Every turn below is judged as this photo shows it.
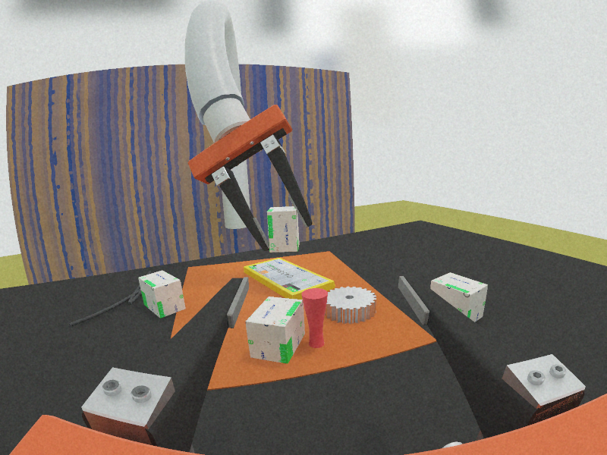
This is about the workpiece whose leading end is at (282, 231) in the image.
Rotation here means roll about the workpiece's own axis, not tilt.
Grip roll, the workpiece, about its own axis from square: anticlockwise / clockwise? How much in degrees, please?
Clockwise, 28 degrees
